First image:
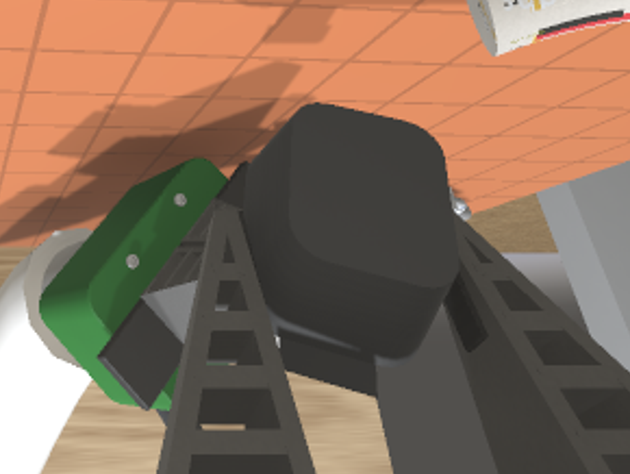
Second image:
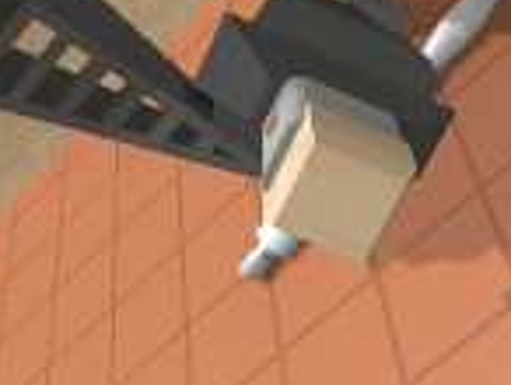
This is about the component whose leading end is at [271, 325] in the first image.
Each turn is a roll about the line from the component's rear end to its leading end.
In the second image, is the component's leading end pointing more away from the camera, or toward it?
Toward

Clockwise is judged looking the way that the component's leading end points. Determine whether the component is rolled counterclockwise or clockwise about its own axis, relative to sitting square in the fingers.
Clockwise

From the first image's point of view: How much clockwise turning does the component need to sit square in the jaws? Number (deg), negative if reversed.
-16

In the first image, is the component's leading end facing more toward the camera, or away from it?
Away

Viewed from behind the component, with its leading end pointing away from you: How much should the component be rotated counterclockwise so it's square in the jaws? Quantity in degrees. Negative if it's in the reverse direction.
16

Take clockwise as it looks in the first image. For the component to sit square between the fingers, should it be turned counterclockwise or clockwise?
Counterclockwise
